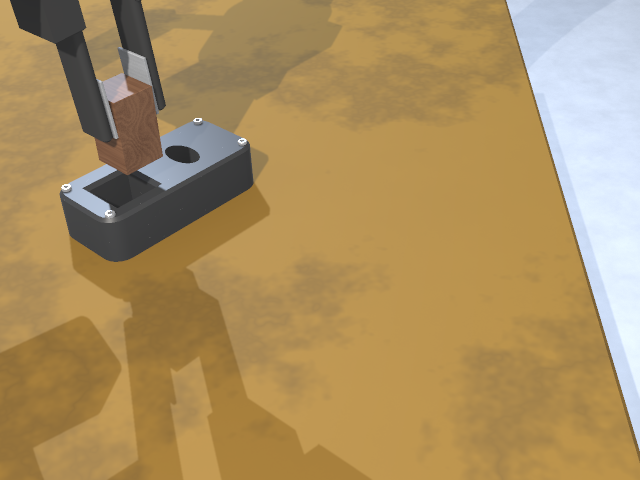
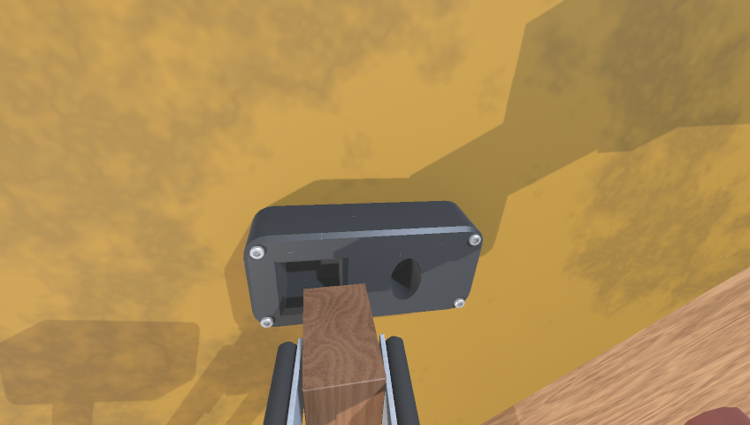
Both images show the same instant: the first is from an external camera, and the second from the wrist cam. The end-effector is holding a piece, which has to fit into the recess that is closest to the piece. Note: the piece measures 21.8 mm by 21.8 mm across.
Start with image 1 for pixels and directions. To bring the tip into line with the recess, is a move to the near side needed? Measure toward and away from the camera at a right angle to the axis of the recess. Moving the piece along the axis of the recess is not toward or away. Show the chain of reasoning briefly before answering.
Image 1: tip at (131, 158), recess at (122, 186)
Image 2: tip at (335, 308), recess at (313, 287)
Let g be the gap along the axis, d the offset away from image 1's camera, and s the offset to the right in image 1
s ≈ 6.7 mm
In image 1 it looks 12.2 mm out along the axis: 0.85 g + 0.53 d = 12.2
In image 2 it looks 8.1 mm out along the axis: 0.66 g - 0.64 d + 0.39 s = 8.1
Solving: g = 12.0 mm, d = 3.8 mm
Final answer: yes

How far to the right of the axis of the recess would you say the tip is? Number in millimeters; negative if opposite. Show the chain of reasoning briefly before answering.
Tip at (131, 158), recess at (122, 186)
Gap along the axis ≈ 11.9 mm
Pushed straight in, it lands at (135, 179)
Its miss has a component of 14.0 px right
Scale that way ≈ 2.09 px/mm
Offset = 14.0 / 2.09 = 6.7 mm
Final answer: 6.7

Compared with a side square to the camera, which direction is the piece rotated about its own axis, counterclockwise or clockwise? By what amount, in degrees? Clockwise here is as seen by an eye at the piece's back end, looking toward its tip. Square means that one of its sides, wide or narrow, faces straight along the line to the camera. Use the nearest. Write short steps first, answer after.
Across its tip, its midline runs from (113, 168) to (148, 149)
Square to the camera, that would run from (108, 162) to (153, 155)
So it's rolled about 33° counterclockwise
Final answer: 33 deg counterclockwise

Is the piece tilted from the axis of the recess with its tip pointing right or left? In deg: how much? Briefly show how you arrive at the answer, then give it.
Tip at (131, 158)
30 mm back along its center line: (120, 103)
If it were straight, that would be at (120, 103)
The difference has a component of 0.0 px right
At about 2.19 px/mm, that's 0.0 / 2.19 = 0.0 mm
Its back end leans asin(0.0 / 30) = 0° that way
Final answer: 0 deg
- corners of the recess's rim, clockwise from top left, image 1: (87, 187), (126, 167), (156, 184), (117, 205)
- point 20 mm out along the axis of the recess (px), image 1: (115, 150)
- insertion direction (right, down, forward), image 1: [0.04, 0.80, 0.59]
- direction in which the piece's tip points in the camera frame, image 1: [0.04, 0.80, 0.59]
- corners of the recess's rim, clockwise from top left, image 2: (280, 265), (343, 261), (342, 306), (284, 312)
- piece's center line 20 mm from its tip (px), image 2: (339, 353)
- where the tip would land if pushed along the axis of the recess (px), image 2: (332, 286)

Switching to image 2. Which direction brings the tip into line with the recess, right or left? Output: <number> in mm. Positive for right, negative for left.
-7.7

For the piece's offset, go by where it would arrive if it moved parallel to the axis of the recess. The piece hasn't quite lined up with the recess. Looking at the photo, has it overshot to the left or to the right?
It has overshot to the right.
